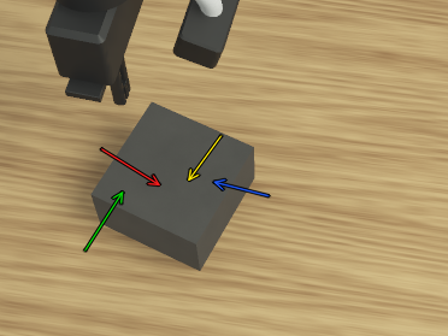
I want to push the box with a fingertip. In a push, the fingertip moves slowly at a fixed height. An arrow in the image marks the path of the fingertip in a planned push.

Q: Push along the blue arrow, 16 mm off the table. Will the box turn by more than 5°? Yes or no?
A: Yes
